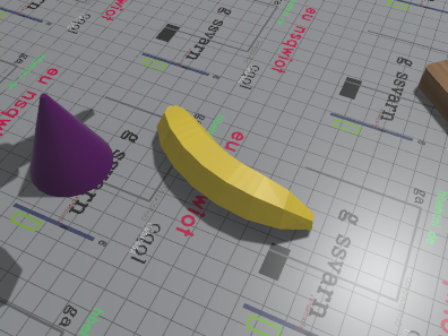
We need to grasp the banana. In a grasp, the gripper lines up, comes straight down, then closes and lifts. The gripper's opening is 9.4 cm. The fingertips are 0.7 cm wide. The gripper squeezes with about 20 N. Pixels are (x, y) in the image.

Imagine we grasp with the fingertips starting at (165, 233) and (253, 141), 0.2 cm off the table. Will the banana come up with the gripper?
Yes
